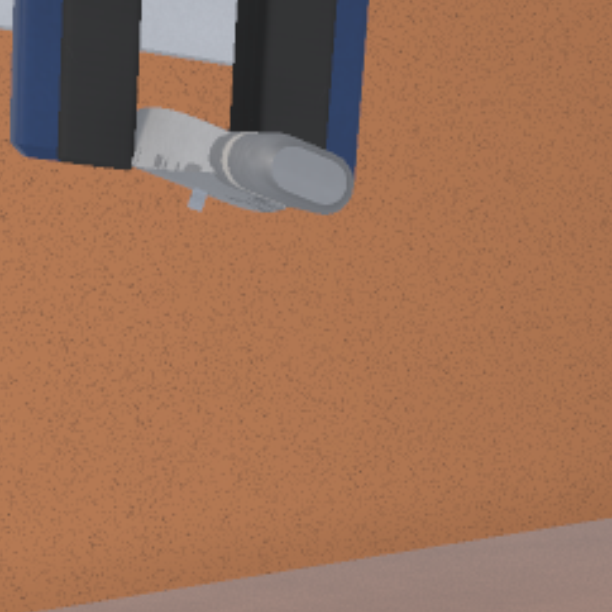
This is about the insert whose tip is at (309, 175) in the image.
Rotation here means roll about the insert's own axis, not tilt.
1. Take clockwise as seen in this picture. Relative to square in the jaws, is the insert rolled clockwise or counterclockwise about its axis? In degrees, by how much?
15 degrees clockwise
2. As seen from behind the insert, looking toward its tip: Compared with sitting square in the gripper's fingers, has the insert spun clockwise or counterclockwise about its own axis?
counterclockwise
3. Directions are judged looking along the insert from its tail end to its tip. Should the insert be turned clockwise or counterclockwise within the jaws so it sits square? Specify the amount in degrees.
15 degrees clockwise
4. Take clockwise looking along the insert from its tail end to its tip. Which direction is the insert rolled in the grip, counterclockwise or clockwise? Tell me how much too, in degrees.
15 degrees counterclockwise
